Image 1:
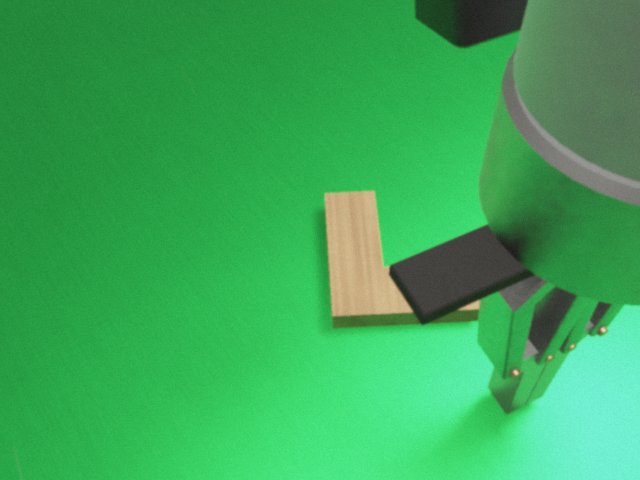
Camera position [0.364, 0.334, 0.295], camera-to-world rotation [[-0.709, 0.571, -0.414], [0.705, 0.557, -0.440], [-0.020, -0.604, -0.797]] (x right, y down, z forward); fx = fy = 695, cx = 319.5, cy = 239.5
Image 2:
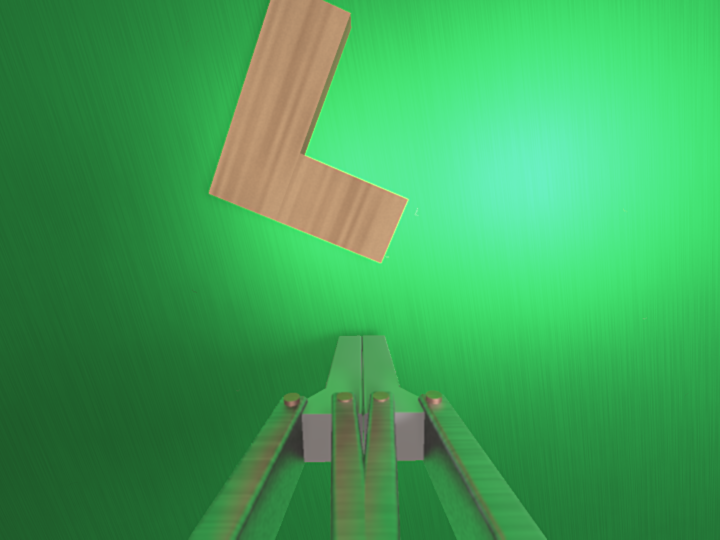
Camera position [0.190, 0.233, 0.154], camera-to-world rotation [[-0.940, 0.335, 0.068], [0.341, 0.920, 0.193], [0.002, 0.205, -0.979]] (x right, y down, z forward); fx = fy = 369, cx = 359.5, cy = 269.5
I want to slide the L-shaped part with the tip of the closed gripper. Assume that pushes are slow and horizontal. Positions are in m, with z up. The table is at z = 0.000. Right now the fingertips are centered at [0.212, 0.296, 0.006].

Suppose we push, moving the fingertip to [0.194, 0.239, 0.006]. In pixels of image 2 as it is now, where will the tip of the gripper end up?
[356, 210]

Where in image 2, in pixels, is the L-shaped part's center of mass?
[303, 148]

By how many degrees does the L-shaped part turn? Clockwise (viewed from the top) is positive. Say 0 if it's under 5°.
-19

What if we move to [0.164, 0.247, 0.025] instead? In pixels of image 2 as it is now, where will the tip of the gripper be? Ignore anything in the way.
[444, 207]

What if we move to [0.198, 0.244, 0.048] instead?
[349, 238]
